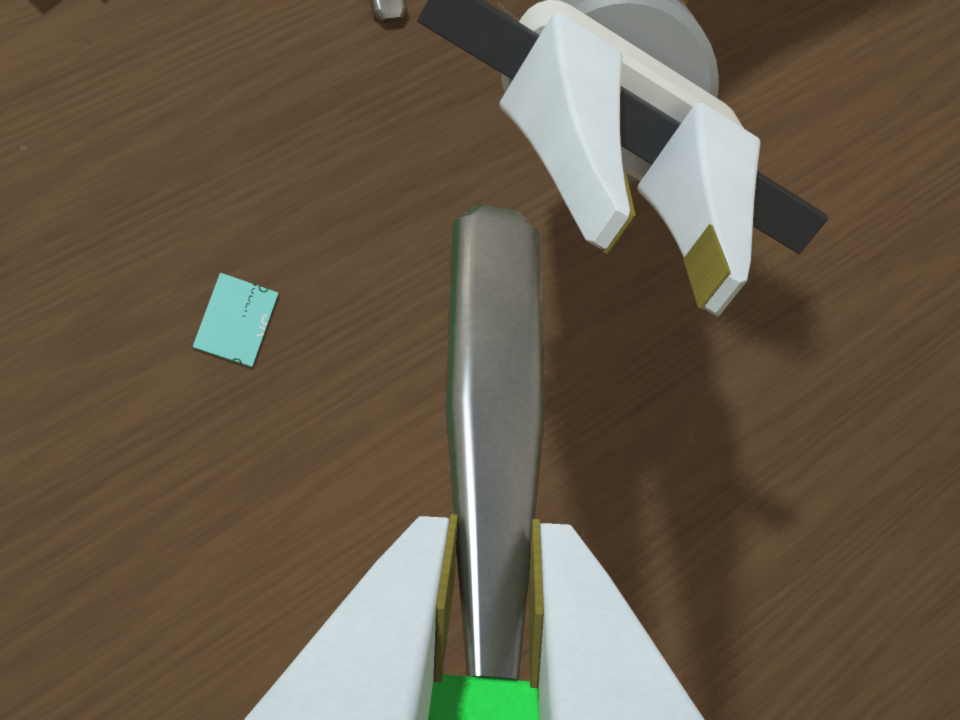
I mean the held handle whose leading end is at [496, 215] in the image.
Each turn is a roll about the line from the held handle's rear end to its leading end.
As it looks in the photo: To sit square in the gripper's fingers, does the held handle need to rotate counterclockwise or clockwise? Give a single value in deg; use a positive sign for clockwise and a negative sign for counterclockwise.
-15
